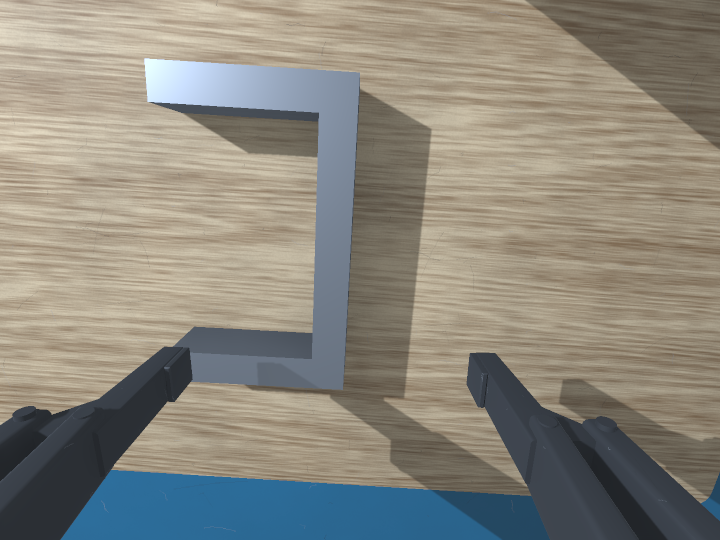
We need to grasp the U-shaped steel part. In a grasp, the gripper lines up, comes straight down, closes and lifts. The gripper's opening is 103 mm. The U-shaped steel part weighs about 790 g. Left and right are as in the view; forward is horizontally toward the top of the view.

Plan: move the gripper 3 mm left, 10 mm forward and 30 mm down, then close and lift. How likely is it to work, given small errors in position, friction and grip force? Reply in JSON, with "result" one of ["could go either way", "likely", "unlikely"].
{"result": "could go either way"}

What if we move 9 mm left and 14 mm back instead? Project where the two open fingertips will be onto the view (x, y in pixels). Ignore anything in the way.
(172, 396) and (441, 401)

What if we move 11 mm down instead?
(203, 349) and (460, 354)
